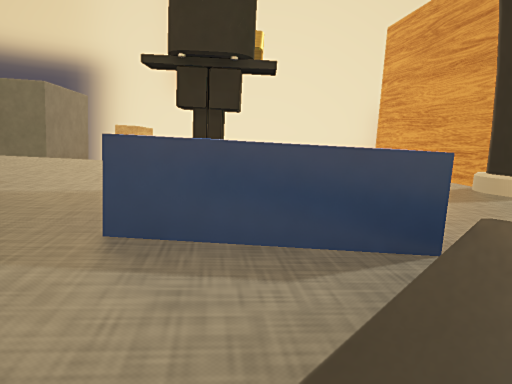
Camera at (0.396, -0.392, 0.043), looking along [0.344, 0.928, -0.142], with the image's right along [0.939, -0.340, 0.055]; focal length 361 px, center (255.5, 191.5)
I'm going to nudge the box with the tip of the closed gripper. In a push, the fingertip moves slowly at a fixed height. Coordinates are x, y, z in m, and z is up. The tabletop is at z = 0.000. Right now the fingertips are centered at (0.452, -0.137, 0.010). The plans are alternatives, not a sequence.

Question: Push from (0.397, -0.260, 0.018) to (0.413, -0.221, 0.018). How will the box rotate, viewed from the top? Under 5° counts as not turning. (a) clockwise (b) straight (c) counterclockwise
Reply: a

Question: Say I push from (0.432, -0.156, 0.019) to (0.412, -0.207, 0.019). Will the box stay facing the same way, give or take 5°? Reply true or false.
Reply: false

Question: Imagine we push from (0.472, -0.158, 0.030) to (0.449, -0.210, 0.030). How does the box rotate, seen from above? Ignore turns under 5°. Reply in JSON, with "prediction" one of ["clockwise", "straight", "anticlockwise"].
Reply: {"prediction": "anticlockwise"}
